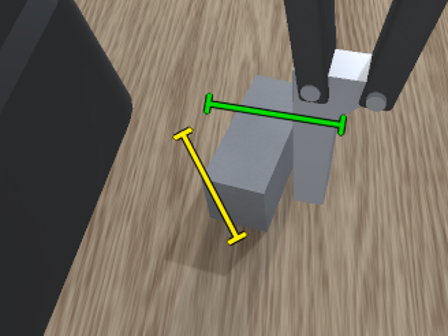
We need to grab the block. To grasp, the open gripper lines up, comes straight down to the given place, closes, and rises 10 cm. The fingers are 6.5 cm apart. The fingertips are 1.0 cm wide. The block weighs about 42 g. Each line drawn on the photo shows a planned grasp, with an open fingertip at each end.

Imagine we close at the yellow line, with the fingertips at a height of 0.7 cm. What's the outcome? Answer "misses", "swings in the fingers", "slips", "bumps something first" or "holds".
slips
